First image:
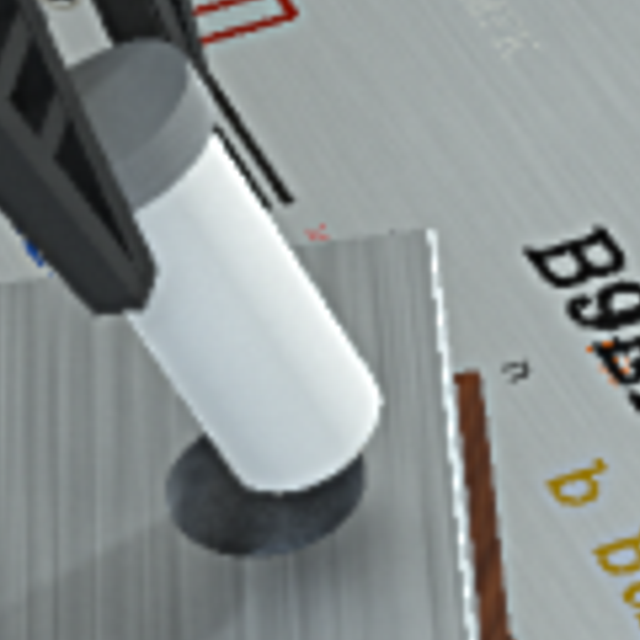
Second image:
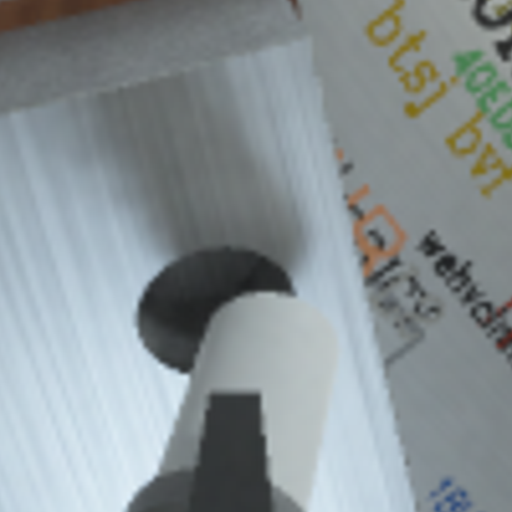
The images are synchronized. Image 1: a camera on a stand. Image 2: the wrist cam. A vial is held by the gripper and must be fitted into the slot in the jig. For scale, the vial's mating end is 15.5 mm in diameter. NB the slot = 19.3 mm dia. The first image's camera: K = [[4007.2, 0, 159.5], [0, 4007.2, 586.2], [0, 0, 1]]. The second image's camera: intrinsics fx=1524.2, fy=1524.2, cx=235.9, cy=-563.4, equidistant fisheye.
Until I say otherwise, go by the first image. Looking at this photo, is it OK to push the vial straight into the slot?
No. Swing the vial's rear end 18.9° to the right and 6.5° toward the viewer, pivoting on its tip. Move the vial 5.0 mm to the left and 2.0 mm away from the viewer. Then guide it straight in.
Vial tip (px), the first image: (310, 436)
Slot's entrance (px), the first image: (265, 483)
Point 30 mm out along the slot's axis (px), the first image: (220, 249)
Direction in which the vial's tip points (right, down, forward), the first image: [0.47, 0.66, 0.59]
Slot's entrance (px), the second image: (216, 313)
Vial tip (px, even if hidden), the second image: (273, 342)
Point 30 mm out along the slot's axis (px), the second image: (268, 462)
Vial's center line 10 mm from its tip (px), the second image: (260, 389)
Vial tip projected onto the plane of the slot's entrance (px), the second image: (261, 311)
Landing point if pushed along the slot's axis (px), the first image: (319, 488)

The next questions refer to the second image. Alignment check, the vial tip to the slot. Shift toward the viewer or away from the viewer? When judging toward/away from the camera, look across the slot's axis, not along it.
Toward
